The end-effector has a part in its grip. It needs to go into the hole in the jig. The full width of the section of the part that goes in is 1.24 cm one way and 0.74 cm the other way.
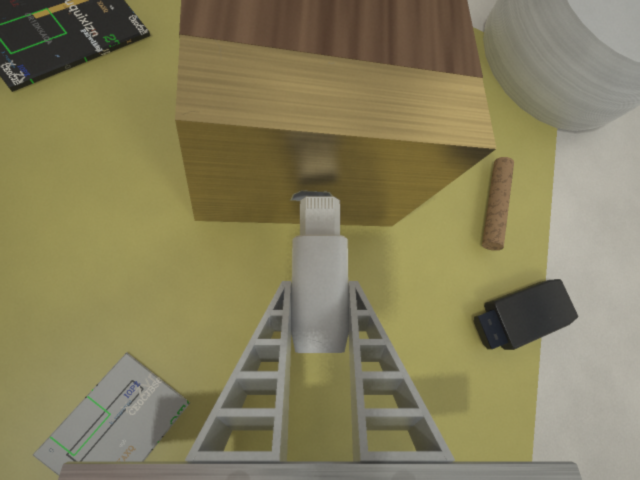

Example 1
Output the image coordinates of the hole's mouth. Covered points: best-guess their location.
(312, 196)
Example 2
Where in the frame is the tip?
(320, 200)
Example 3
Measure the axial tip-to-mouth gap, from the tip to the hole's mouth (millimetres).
4
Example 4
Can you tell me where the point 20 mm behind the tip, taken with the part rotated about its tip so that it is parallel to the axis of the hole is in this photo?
(323, 261)
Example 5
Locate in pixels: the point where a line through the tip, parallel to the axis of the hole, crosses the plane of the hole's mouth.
(319, 189)
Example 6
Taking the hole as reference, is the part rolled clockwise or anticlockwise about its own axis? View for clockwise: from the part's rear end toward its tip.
Anticlockwise
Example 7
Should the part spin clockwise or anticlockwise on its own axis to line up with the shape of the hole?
Clockwise
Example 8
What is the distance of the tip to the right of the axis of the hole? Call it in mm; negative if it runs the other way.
2
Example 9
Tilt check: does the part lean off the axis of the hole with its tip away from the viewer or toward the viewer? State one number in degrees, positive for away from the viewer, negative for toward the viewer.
-3
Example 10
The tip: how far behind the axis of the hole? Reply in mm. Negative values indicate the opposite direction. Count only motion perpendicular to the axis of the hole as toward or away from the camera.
-5
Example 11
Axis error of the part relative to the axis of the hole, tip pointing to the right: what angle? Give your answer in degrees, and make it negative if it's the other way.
3
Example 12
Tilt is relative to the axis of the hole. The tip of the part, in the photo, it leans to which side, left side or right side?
right
